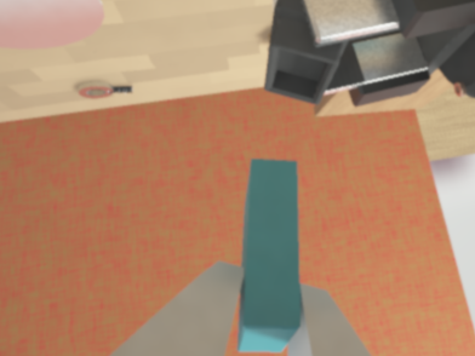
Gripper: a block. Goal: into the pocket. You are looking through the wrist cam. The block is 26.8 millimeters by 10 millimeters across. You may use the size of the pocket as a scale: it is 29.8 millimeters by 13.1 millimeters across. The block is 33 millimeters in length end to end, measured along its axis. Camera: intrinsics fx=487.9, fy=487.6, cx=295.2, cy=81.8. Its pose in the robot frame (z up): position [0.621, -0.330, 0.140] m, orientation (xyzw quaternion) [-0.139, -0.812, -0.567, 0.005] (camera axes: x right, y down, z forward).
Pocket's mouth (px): (296,78)
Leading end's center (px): (268,185)
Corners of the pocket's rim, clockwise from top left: (277,50), (328,64), (312,101), (270,90)
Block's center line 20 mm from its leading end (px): (266,272)
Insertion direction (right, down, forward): [0.25, -0.90, 0.36]
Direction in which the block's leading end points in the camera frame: [-0.01, -0.80, 0.60]
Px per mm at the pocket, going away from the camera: 1.3
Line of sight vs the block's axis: 65.2 degrees
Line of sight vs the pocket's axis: 68.4 degrees
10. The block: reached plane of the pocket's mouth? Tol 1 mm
No
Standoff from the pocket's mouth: 31.1 mm
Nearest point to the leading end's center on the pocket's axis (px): (266,189)
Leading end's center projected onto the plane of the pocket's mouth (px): (300,68)
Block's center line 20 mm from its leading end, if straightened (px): (244,273)
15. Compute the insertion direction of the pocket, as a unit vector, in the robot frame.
[-0.39, 0.10, -0.91]
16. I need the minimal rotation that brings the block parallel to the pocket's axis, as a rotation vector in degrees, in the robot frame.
[-10, 18, 6]
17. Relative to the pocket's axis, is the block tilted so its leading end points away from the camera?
Yes
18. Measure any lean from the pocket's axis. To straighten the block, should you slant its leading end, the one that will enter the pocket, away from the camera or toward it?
toward
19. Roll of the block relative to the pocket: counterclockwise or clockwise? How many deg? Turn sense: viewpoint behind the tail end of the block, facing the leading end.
0.0 degrees
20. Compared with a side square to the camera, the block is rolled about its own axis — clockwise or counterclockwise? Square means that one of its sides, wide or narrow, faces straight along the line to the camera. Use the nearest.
Clockwise
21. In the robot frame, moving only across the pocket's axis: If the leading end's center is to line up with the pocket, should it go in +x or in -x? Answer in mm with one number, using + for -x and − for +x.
-2.7
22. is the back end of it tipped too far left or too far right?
right
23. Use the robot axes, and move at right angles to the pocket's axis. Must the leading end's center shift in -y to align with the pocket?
No
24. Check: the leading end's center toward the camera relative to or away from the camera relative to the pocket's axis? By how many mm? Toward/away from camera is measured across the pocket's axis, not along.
7.8 mm toward
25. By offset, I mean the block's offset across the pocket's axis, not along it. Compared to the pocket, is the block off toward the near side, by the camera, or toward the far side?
Toward the near side, 7.8 mm.
